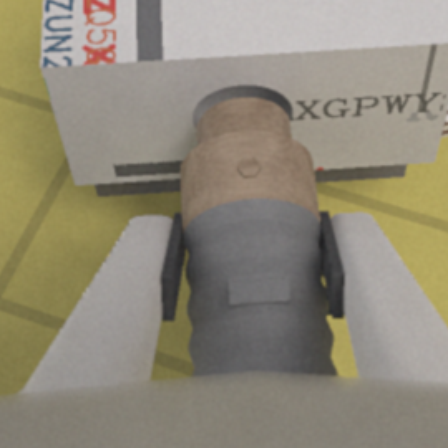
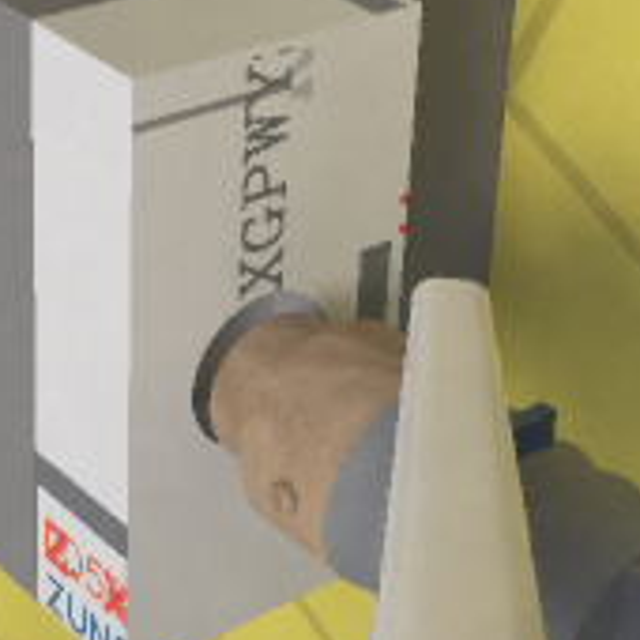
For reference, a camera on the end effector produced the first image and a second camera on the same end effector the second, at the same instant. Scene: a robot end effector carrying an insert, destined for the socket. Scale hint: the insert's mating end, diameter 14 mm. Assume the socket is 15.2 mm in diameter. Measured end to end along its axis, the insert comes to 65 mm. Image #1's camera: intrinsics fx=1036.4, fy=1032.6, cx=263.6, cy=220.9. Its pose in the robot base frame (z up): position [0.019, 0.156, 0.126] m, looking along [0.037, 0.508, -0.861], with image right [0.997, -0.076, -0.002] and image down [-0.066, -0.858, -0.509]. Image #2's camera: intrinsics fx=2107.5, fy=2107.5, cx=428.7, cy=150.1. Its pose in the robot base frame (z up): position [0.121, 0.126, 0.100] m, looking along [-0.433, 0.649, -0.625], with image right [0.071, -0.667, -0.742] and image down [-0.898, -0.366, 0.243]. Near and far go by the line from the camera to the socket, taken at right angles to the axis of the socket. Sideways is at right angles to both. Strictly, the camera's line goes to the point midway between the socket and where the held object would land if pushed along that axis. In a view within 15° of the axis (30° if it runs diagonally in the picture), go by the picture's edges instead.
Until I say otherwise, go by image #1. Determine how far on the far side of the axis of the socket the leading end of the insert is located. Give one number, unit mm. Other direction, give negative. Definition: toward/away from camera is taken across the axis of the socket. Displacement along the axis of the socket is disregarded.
-0.6

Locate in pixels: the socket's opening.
[242, 116]

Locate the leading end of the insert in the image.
[243, 124]

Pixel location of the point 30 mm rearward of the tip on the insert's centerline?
[258, 306]

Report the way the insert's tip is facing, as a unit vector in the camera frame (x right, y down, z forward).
[-0.08, -0.86, 0.51]

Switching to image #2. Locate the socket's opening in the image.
[262, 369]

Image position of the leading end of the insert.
[270, 381]

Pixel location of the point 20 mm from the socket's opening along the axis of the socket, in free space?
[413, 475]

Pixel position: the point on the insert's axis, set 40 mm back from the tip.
[602, 614]

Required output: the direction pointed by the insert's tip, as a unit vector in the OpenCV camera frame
[-0.67, -0.37, 0.65]

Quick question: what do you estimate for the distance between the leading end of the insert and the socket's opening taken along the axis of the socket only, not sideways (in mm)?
1.9 mm

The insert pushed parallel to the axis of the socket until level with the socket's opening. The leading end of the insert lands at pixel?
[257, 371]

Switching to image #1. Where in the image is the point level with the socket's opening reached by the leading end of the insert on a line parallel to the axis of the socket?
[242, 114]
